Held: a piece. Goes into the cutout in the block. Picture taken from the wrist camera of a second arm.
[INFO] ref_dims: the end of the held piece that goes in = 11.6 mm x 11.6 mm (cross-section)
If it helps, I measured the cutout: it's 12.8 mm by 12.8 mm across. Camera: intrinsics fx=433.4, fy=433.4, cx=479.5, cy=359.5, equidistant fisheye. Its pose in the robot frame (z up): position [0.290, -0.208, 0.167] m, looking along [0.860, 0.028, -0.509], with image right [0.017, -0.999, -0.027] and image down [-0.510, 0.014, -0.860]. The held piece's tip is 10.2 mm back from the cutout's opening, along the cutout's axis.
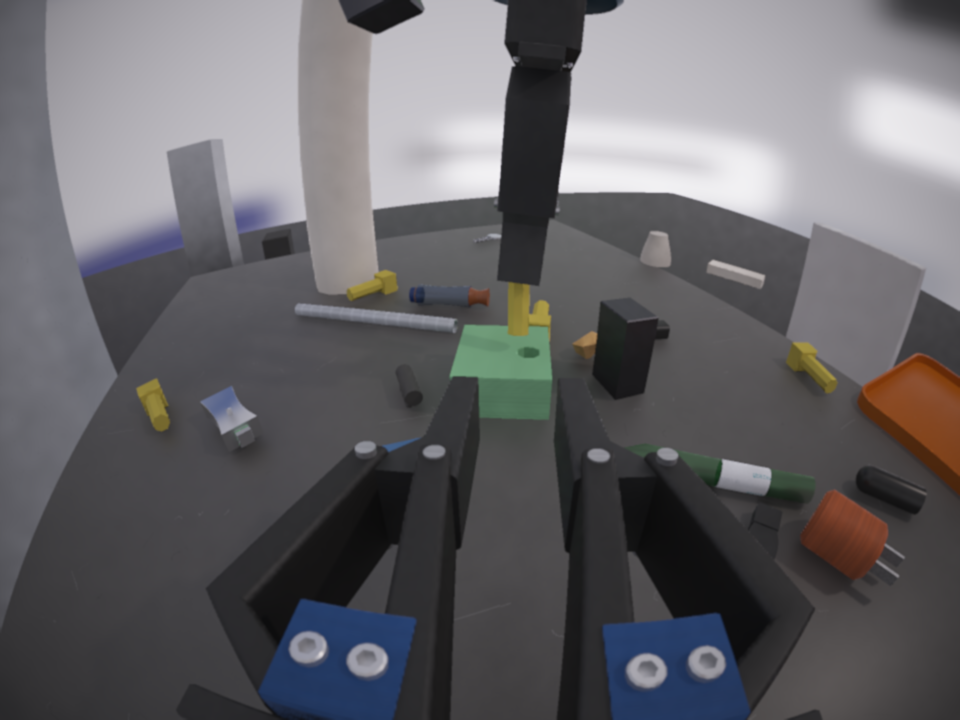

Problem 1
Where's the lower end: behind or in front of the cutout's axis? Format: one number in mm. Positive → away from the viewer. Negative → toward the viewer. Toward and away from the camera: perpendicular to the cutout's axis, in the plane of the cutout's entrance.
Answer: 3
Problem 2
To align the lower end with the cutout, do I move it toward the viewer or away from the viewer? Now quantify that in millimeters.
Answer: Toward, 3 mm
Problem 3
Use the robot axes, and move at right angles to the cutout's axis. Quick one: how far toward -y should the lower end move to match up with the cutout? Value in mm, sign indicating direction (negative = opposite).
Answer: 6
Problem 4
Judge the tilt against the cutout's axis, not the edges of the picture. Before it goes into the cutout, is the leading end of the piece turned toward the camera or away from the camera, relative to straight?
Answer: toward
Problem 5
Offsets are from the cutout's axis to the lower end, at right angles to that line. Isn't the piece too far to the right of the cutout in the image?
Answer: No
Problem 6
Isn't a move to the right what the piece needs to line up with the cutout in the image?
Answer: Yes
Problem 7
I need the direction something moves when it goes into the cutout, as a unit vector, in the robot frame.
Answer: [0.00, 0.00, -1.00]
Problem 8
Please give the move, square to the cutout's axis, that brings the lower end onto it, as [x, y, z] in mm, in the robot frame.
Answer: [-3.1, -5.9, 0.0]
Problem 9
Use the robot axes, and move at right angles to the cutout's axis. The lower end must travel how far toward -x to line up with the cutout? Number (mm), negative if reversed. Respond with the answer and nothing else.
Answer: 3
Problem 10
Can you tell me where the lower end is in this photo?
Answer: (518, 333)
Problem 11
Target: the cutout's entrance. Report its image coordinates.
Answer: (528, 351)
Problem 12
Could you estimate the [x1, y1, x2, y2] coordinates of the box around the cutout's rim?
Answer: [517, 346, 539, 357]
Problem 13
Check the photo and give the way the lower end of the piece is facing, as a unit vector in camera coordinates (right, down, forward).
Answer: [0.00, 0.96, 0.29]
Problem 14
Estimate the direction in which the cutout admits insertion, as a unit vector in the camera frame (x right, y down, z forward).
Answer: [0.03, 0.86, 0.51]
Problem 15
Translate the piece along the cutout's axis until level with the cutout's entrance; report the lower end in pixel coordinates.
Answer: (517, 349)
